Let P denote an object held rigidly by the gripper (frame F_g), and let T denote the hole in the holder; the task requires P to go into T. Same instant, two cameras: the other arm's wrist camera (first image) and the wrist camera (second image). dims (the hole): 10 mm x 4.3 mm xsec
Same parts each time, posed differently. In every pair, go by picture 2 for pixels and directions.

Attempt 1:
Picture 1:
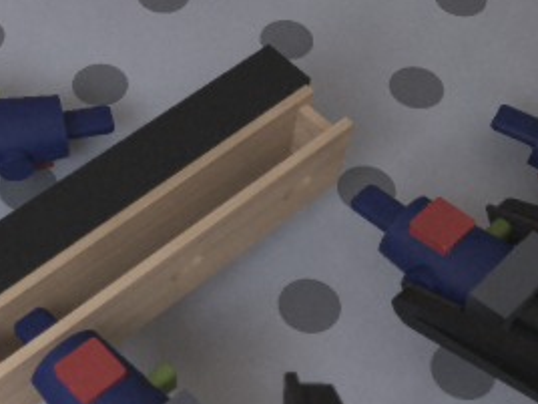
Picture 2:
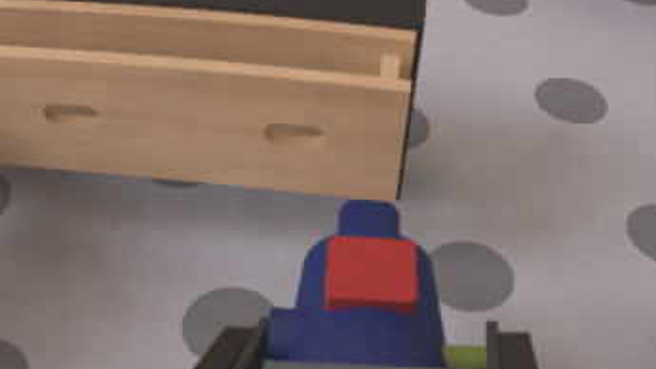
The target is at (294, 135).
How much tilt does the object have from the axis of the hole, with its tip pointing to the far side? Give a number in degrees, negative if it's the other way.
+5
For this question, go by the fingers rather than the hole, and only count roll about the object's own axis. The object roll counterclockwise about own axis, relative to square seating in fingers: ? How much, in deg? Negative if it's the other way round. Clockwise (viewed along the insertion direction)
-7
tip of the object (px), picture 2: (369, 208)
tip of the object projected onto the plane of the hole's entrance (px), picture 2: (374, 164)
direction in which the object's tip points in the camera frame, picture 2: [-0.08, -0.71, 0.70]

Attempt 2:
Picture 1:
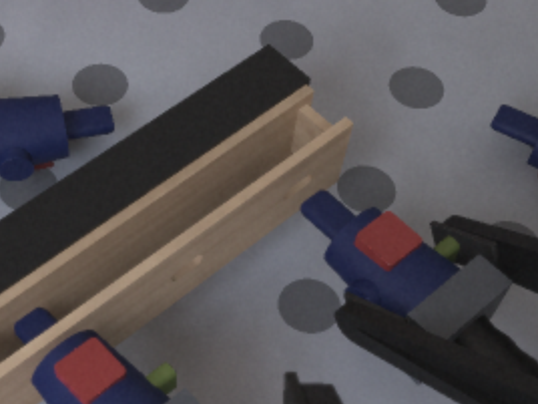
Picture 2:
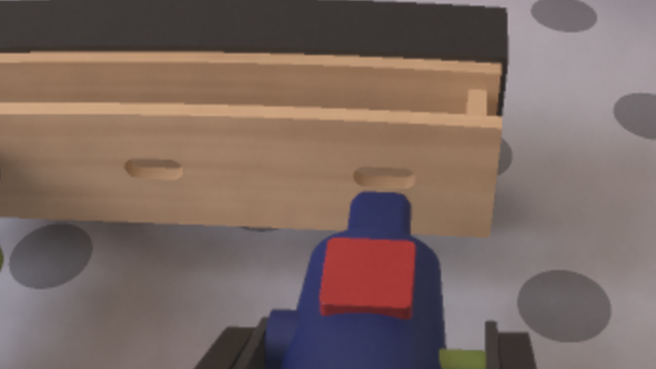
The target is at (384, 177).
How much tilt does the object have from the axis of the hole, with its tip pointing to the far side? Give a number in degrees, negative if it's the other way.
0
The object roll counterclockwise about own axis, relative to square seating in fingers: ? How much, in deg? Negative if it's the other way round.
-3
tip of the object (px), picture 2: (381, 199)
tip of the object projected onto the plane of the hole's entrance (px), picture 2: (384, 178)
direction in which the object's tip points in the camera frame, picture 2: [-0.01, -0.75, 0.66]

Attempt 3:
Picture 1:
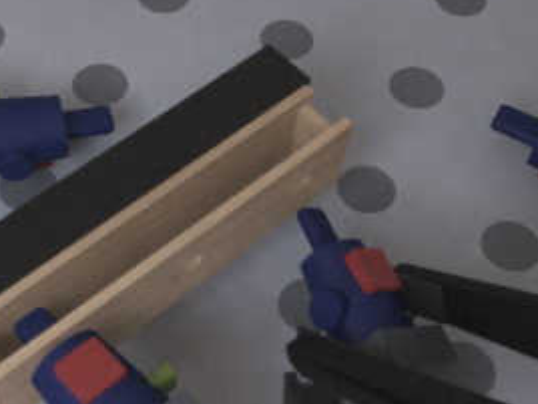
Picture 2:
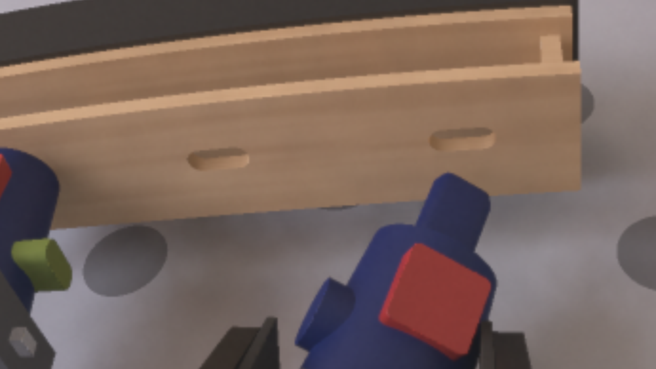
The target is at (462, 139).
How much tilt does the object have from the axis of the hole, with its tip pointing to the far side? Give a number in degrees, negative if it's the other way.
-7
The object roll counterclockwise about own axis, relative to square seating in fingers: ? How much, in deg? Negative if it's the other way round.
-25
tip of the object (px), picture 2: (465, 187)
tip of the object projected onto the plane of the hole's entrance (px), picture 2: (465, 164)
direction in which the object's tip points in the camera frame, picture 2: [0.29, -0.82, 0.50]

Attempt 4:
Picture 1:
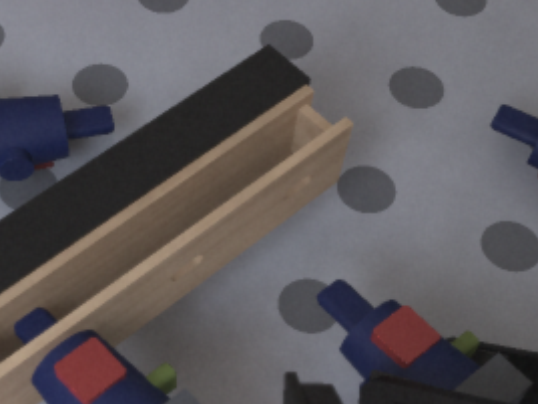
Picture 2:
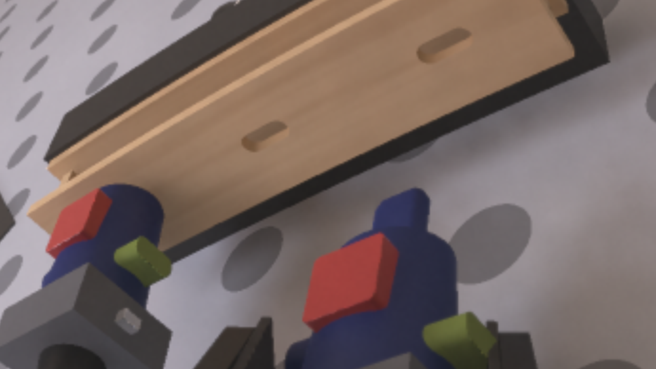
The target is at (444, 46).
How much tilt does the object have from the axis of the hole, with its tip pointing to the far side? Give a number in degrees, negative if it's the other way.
0
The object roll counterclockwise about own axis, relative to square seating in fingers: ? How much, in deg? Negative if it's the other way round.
+31
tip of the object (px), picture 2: (403, 200)
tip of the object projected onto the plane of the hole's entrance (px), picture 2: (411, 106)
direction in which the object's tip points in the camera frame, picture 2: [0.03, -0.75, 0.66]
